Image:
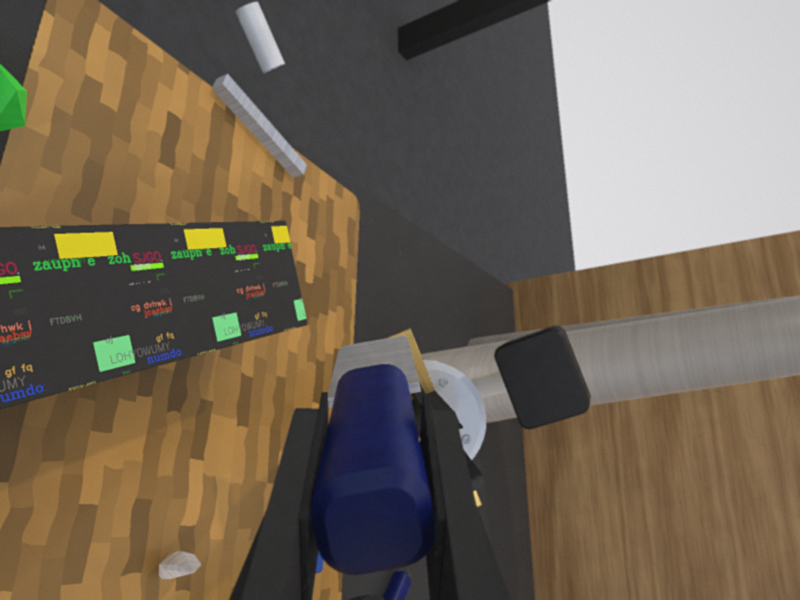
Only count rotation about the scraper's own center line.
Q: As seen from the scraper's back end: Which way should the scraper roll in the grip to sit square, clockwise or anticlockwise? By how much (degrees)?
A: Clockwise, 11 degrees
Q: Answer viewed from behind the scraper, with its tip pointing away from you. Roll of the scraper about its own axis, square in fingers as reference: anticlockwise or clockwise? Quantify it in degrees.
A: Anticlockwise, 11 degrees
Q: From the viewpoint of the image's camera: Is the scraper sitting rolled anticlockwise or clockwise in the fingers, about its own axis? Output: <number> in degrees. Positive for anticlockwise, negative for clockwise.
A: 11
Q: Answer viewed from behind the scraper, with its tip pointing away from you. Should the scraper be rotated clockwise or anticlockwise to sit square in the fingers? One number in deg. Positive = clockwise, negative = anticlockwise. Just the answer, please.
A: 11
